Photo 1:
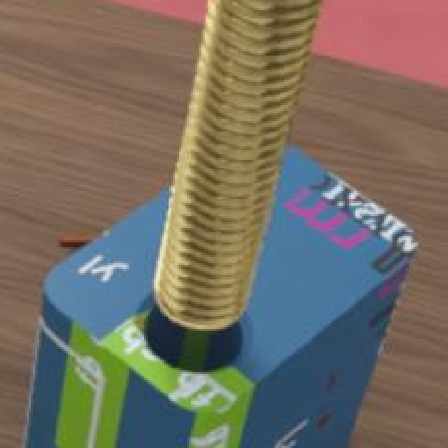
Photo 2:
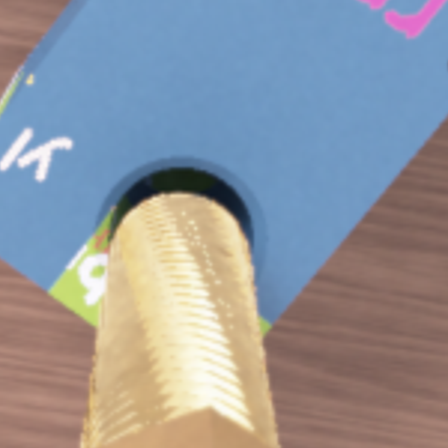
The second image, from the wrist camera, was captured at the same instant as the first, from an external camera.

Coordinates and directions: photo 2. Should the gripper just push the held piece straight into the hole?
Yes. It's lined up and straight, so slide it straight in.
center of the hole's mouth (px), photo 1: (194, 327)
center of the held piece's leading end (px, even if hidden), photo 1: (199, 297)
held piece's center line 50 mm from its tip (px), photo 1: (239, 121)
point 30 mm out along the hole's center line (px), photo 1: (216, 230)
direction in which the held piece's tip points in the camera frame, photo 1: [-0.07, 0.68, 0.73]
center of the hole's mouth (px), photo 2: (181, 241)
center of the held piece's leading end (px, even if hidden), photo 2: (179, 258)
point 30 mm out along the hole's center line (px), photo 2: (181, 309)
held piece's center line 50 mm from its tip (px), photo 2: (179, 395)
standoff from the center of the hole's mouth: 9.2 mm
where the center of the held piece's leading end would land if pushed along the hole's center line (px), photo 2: (179, 239)
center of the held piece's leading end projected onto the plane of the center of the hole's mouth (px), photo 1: (193, 326)
